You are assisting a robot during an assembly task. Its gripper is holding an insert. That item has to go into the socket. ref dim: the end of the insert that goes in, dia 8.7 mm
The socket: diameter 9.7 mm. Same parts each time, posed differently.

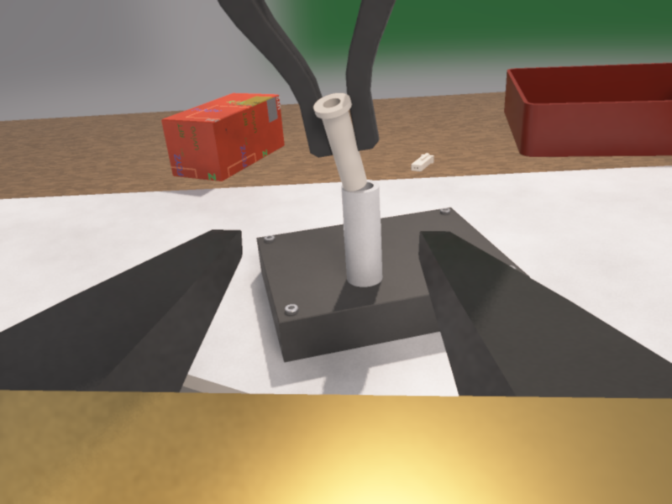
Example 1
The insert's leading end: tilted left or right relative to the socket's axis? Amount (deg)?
10.6° right
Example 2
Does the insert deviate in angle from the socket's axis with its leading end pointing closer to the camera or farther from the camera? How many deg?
15.6° farther
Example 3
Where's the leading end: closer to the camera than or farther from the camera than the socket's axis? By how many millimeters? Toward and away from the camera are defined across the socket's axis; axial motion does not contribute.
1 mm closer
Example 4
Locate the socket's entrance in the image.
(360, 186)
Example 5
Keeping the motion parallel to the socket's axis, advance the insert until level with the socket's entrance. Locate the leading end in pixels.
(354, 187)
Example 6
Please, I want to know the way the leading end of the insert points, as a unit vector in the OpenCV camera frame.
[0.25, 0.71, 0.66]

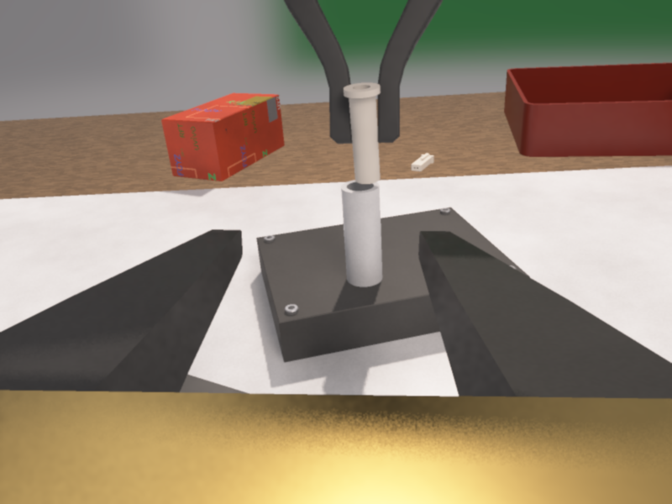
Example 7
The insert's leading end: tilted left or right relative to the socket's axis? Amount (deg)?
1.2° right
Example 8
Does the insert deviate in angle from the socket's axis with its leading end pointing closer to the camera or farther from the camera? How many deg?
2.6° farther
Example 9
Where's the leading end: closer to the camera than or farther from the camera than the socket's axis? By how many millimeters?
1 mm closer
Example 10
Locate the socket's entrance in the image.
(360, 186)
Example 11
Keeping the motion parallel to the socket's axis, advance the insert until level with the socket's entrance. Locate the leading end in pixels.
(367, 186)
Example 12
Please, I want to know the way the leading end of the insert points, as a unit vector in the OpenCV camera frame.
[0.09, 0.87, 0.49]

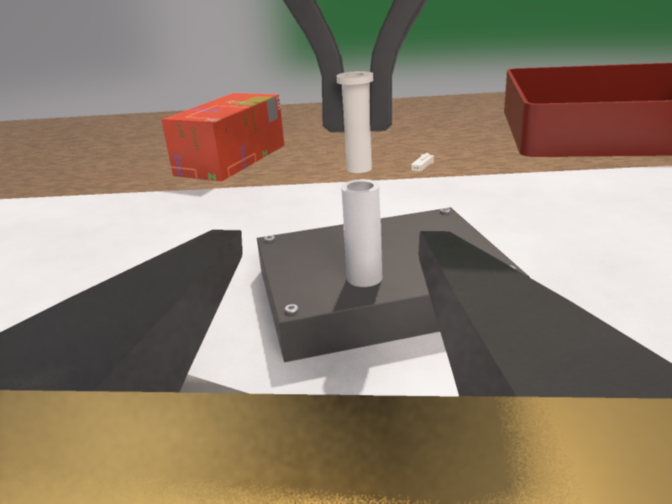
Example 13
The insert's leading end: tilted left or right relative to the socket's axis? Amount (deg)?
0.0°
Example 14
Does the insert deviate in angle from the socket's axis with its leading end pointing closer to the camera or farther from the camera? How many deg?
0.0°
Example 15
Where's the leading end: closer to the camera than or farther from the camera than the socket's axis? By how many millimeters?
0 mm
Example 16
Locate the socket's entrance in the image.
(360, 186)
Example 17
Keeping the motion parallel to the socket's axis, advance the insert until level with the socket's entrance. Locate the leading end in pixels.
(360, 186)
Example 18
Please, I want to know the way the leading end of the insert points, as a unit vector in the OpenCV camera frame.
[0.06, 0.89, 0.46]

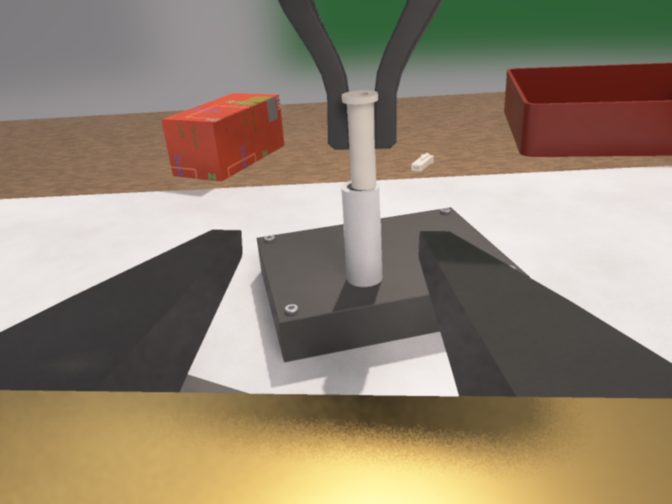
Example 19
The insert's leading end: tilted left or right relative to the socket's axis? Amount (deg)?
0.0°
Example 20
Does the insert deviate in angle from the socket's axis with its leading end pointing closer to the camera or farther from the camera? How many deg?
0.0°
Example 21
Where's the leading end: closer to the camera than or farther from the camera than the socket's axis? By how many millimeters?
0 mm
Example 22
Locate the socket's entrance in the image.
(360, 186)
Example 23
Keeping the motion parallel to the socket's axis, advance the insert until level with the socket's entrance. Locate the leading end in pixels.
(363, 186)
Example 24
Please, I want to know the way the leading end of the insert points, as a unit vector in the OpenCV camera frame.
[0.06, 0.89, 0.46]

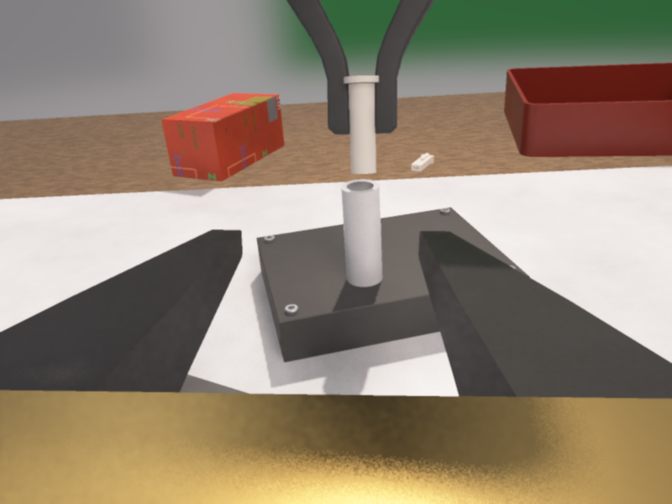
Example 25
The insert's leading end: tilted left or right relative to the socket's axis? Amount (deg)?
1.4° left
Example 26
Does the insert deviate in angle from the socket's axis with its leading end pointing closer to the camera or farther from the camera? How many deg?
13.4° closer
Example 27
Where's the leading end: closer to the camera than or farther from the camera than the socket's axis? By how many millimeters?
2 mm closer
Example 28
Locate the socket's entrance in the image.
(360, 186)
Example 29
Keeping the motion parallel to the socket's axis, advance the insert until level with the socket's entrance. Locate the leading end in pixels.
(364, 187)
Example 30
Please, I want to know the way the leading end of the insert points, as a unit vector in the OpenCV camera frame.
[0.03, 0.97, 0.24]

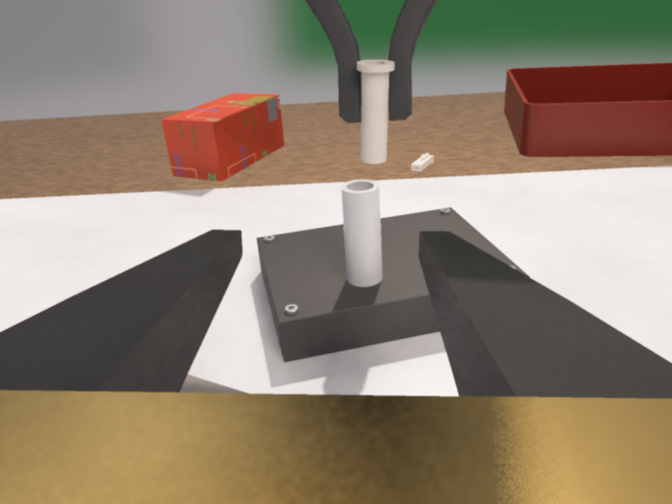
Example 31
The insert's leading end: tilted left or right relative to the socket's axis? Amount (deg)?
3.1° left
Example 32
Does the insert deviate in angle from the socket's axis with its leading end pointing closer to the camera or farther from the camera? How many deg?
1.0° farther
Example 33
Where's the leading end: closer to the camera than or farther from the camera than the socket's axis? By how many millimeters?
2 mm closer
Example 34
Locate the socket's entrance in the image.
(360, 186)
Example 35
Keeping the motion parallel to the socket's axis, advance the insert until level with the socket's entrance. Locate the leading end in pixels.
(374, 187)
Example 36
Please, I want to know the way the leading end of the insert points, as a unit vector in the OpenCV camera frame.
[0.01, 0.88, 0.47]

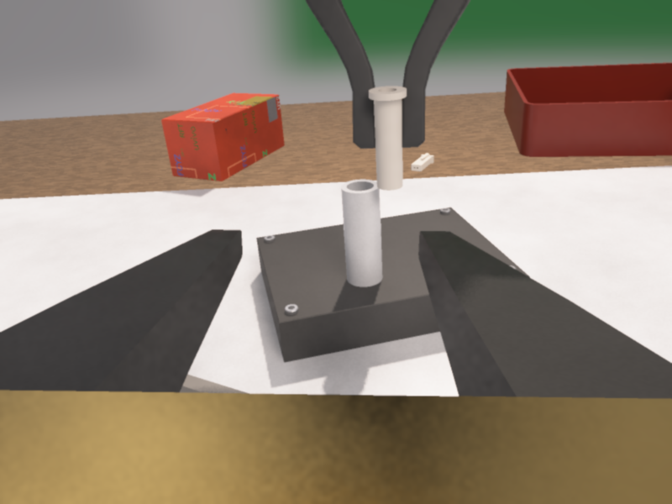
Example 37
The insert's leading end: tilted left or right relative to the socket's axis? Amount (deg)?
0.1° right
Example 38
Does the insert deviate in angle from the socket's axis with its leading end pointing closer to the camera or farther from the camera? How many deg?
0.5° farther
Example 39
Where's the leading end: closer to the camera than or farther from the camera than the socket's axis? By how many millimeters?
8 mm closer
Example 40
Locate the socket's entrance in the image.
(360, 186)
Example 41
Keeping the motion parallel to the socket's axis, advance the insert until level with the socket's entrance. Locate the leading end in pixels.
(390, 192)
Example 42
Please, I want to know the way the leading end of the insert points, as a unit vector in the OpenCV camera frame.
[0.07, 0.88, 0.46]

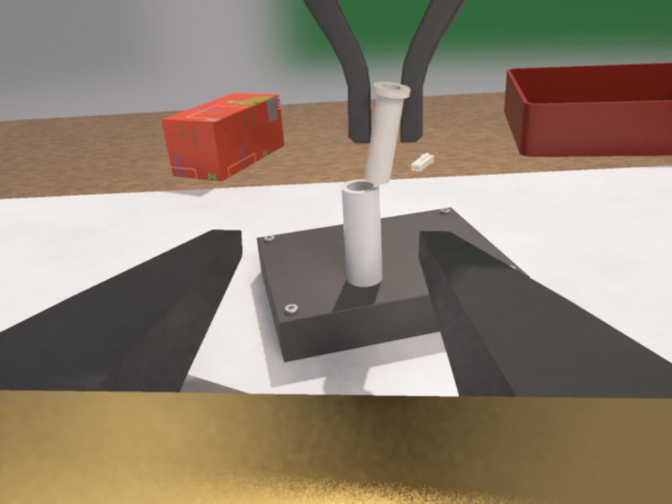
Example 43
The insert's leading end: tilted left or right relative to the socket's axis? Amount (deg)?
10.2° left
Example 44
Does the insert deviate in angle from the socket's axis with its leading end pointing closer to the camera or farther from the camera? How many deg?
3.4° farther
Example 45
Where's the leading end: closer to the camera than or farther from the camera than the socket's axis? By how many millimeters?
3 mm closer
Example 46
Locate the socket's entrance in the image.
(360, 186)
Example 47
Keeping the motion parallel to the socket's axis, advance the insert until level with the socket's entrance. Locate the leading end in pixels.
(377, 188)
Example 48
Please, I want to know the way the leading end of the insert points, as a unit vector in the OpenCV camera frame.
[-0.11, 0.85, 0.51]
